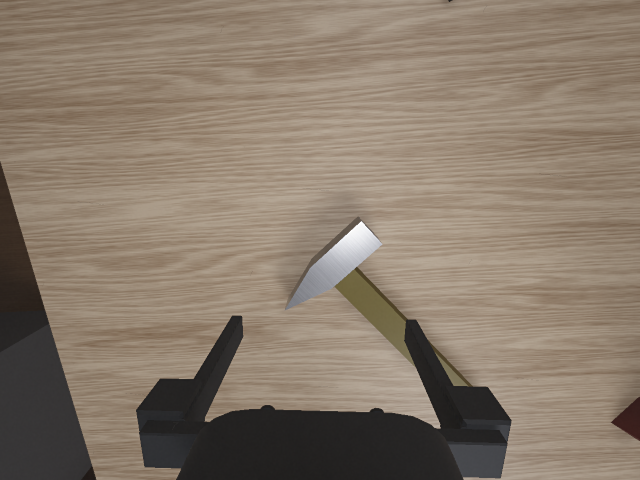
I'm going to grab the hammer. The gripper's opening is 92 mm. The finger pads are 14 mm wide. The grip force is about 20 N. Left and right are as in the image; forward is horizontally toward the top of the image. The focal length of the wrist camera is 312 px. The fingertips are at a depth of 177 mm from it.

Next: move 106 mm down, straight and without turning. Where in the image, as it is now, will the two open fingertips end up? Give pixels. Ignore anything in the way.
(273, 266) and (376, 268)

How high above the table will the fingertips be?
17 mm

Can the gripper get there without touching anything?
Yes
